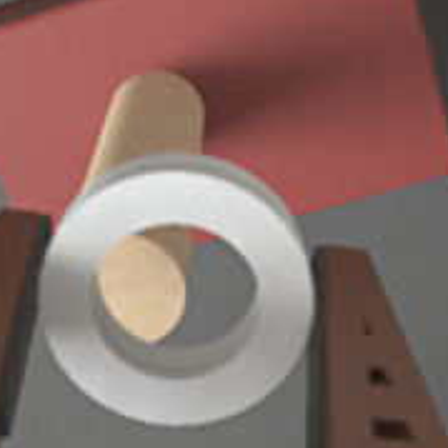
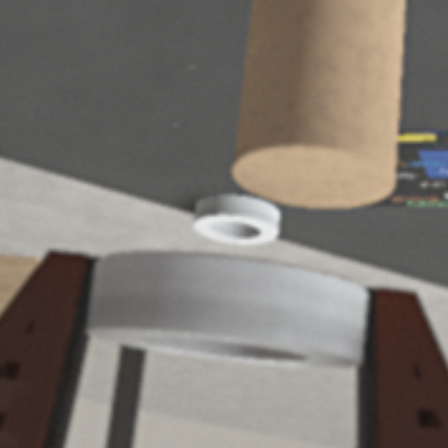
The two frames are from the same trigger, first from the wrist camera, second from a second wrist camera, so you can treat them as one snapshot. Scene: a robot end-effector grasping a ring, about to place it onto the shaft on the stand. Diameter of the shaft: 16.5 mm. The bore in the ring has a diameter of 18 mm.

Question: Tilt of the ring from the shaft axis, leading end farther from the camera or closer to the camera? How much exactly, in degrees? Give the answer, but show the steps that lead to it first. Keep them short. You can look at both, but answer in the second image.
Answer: If it were straight, the ring would be seen about 74° from end-on
It's seen about 81° from end-on
Its back end leans 81 - 74 = 7° farther from the camera, so its leading end points closer to the camera
=> 7° closer
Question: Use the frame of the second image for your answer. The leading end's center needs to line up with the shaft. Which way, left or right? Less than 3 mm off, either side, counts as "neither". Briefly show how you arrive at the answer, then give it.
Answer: Leading end at (231, 278), shaft at (313, 179)
Gap along the axis ≈ 8.9 mm
Pushed straight on, it lands at (240, 200)
Its miss has a component of 70.0 px left
Scale that way ≈ 9.47 px/mm
Offset = 70.0 / 9.47 = 7.4 mm
=> right
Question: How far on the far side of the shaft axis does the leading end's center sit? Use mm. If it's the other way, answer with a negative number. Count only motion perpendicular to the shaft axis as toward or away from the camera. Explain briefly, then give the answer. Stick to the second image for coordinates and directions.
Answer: The second image: leading end at (231, 278), shaft at (313, 179)
The first image: leading end at (178, 275), shaft at (118, 292)
Let g be the gap along the axis, d the offset away from the second image's camera, and s the offset to the right in the second image
s ≈ -7.4 mm
In the second image it looks 11.2 mm out along the axis: 0.93 g + 0.37 d + 0.01 s = 11.2
In the first image it looks -3.2 mm out along the axis: 0.53 g - 0.84 d + 0.12 s = -3.2
Solving: g = 8.8 mm, d = 8.3 mm
=> +8.3
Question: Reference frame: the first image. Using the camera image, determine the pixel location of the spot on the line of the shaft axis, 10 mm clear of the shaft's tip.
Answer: (108, 337)
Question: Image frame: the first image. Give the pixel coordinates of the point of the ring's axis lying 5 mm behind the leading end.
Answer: (176, 293)
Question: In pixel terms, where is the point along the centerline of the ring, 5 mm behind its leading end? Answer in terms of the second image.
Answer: (226, 324)
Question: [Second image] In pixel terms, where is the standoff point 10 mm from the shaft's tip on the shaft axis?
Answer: (304, 273)
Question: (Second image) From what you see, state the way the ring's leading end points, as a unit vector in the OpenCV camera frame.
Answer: [0.11, -0.97, 0.23]
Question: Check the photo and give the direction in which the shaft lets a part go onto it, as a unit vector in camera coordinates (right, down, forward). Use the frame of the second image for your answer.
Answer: [0.11, -0.93, 0.35]
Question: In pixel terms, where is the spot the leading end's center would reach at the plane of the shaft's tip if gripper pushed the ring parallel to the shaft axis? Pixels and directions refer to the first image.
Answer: (182, 237)
